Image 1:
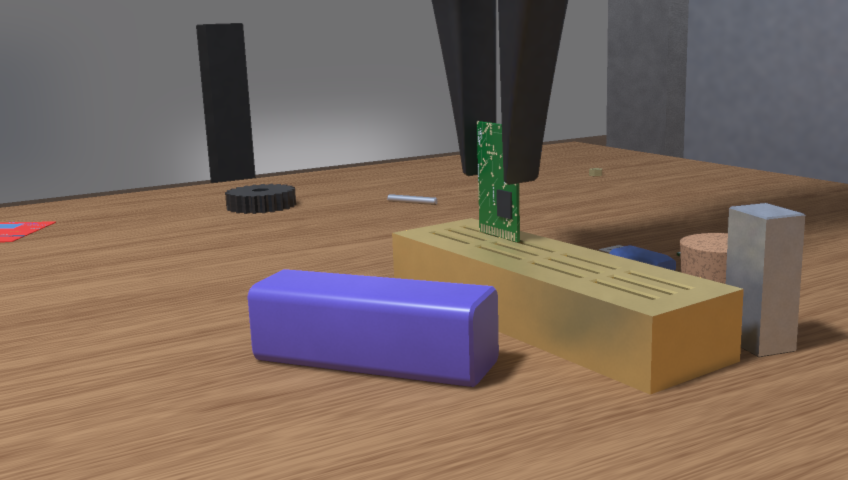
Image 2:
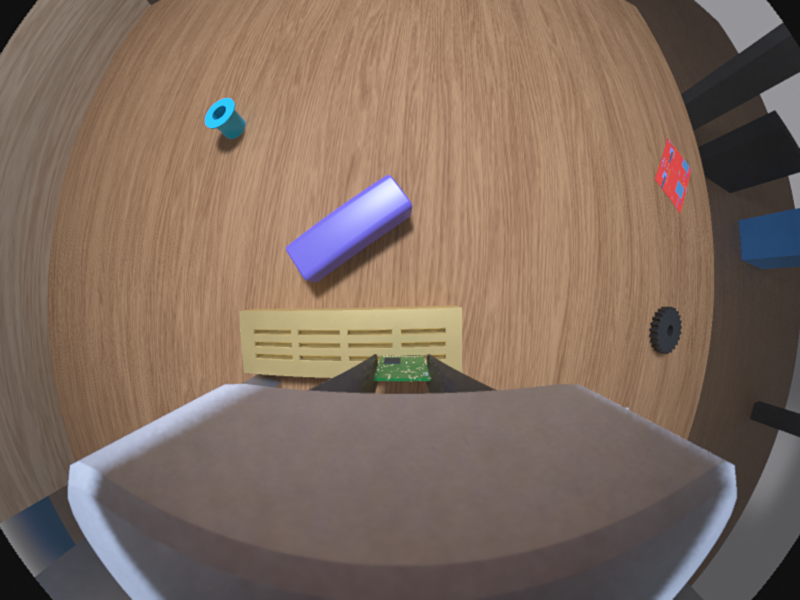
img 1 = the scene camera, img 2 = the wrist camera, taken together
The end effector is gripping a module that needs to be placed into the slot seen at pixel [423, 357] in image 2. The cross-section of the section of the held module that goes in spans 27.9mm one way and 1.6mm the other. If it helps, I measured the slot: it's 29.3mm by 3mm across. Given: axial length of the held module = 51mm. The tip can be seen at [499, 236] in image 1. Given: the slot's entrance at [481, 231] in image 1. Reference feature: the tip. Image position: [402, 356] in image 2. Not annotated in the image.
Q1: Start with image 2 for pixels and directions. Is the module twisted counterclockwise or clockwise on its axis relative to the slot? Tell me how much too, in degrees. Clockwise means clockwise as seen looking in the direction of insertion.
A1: 1° clockwise
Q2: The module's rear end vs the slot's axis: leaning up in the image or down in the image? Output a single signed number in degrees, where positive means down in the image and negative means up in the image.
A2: 0
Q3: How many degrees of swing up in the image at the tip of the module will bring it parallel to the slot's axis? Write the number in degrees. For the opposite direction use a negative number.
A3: 0
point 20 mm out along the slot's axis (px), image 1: [480, 188]
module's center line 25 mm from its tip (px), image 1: [498, 181]
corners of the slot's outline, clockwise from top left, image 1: [460, 226], [465, 225], [504, 236], [499, 237]
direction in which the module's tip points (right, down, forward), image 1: [0.04, 0.97, 0.24]
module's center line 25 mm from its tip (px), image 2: [402, 366]
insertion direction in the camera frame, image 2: [0.00, 0.00, 1.00]
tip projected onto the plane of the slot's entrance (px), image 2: [402, 356]
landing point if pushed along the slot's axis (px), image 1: [499, 236]
